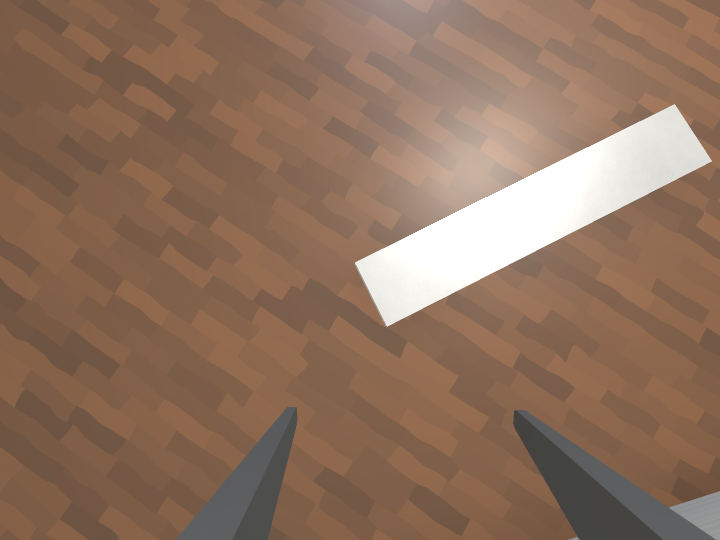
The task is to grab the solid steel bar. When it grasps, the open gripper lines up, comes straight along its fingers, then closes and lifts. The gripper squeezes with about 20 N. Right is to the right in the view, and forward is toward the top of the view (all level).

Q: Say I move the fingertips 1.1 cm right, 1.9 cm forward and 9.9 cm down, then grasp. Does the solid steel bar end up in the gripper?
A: No.

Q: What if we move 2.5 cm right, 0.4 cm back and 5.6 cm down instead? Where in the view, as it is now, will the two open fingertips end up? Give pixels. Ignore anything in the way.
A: (367, 390) and (515, 392)

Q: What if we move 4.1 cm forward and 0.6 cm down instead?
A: (302, 297) and (500, 300)

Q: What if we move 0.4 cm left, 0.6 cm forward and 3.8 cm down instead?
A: (303, 377) and (467, 379)

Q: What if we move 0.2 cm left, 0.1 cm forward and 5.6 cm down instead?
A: (313, 379) and (460, 381)

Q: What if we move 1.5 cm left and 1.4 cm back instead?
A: (252, 455) and (471, 458)

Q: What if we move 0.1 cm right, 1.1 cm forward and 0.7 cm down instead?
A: (303, 376) and (505, 379)
